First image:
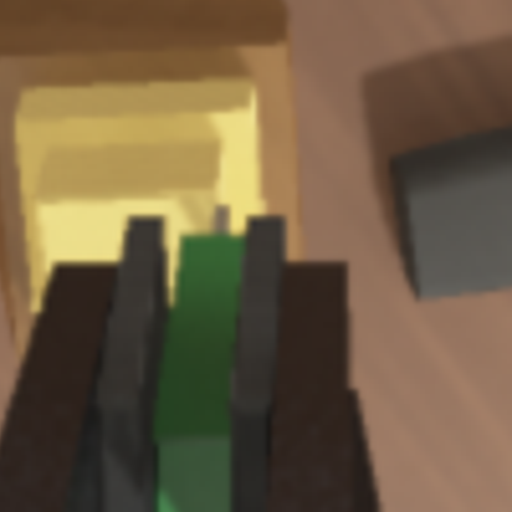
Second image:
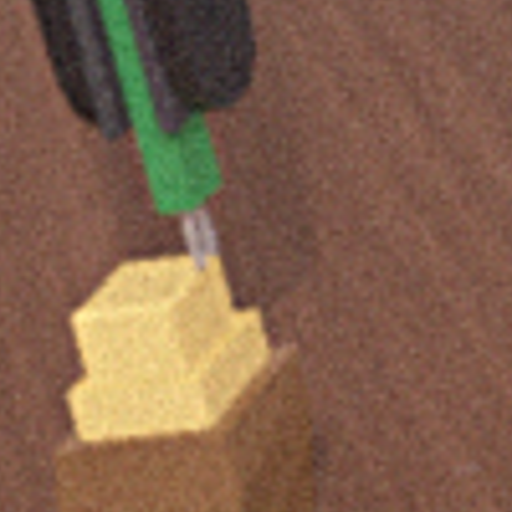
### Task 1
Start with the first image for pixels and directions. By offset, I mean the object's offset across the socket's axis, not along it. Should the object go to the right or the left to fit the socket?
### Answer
It should go to the left.
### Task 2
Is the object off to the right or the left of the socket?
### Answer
It's off to the right.
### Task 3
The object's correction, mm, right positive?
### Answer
-5.1 mm
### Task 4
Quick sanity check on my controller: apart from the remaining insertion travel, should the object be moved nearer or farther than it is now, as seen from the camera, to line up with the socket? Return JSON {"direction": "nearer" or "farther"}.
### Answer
{"direction": "farther"}
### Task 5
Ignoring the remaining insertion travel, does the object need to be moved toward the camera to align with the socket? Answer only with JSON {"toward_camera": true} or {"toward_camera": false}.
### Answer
{"toward_camera": false}
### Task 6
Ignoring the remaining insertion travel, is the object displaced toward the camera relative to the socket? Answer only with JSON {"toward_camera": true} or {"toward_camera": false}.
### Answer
{"toward_camera": true}
